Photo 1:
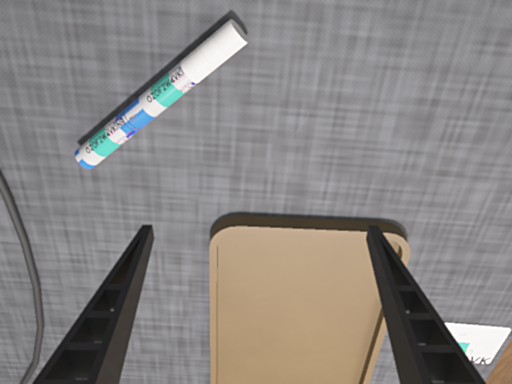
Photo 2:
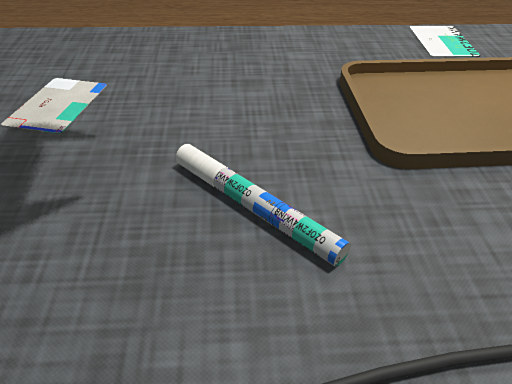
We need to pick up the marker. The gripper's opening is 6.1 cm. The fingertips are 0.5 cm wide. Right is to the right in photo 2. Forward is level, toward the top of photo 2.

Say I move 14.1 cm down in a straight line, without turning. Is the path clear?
Yes.
